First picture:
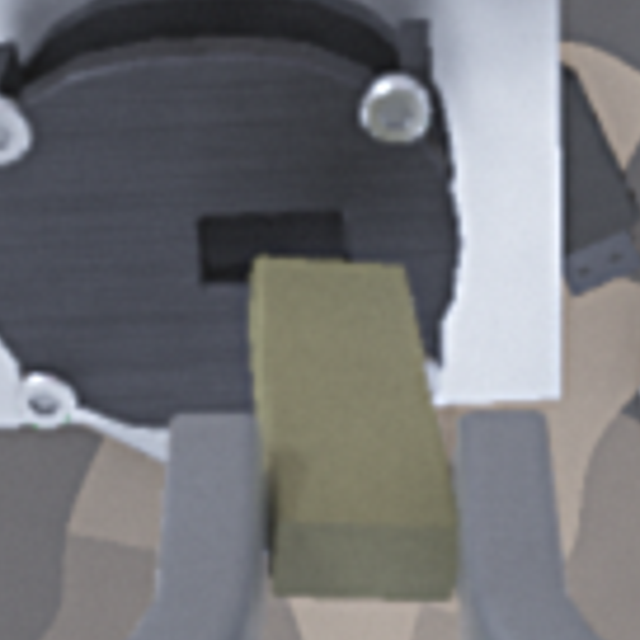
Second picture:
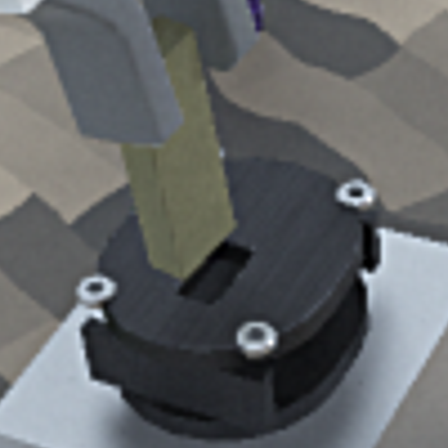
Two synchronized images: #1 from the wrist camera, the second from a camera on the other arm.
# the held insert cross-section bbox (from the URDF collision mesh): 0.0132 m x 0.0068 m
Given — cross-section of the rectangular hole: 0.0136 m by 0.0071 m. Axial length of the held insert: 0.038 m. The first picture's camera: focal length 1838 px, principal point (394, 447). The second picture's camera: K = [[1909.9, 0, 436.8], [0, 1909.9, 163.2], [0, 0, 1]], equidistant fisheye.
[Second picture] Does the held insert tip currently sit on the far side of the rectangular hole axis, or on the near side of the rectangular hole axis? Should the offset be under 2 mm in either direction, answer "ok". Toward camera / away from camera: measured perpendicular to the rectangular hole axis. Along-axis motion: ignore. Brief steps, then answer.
The second picture: tip at (193, 244), rectangular hole at (214, 270)
The first picture: tip at (326, 295), rectangular hole at (272, 250)
Let g be the gap along the axis, d the offset away from the second picture's camera, and s the offset to the right in the second picture
s ≈ -2.7 mm
In the second picture it looks 4.2 mm out along the axis: 0.75 g + 0.66 d = 4.2
In the first picture it looks 5.0 mm across the axis (right is positive): -0.73 d - 0.69 s = 5.0
Solving: g = 9.4 mm, d = -4.3 mm
Answer: near side
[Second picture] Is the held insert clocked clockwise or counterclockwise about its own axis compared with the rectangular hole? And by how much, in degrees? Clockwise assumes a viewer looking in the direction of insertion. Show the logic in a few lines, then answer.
Across its tip, its midline runs from (166, 272) to (219, 217)
Matched to the rectangular hole, that would run from (172, 275) to (213, 214)
So it's rolled about 10° clockwise
Answer: clockwise, 10 degrees
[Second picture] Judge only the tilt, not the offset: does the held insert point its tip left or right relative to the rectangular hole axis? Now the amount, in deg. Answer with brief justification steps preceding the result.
Tip at (193, 244)
20 mm back along its center line: (169, 146)
If it were straight, that would be at (177, 139)
The difference has a component of 8.7 px left
At about 6.99 px/mm, that's 8.7 / 6.99 = 1.2 mm
Its rear end leans asin(1.2 / 20) = 3° that way, so its tip points right
Answer: right, 3 degrees
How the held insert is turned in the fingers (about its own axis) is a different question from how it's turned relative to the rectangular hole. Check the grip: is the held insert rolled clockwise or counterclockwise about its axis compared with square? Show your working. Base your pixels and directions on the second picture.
Across its tip, its midline runs from (166, 272) to (219, 217)
Square in the fingers, that would run from (170, 274) to (215, 215)
So it's rolled about 7° clockwise
Answer: clockwise
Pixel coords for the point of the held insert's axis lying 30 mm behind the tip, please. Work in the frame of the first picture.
(356, 494)
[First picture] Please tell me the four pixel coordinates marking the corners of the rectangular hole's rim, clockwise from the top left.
(194, 219), (344, 211), (349, 280), (203, 288)
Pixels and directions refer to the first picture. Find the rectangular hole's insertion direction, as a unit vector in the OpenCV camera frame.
[-0.01, -0.55, 0.83]
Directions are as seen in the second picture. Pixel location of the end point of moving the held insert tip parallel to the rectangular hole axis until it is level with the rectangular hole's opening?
(200, 291)
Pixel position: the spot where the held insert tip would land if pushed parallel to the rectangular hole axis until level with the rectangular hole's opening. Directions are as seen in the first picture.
(328, 245)
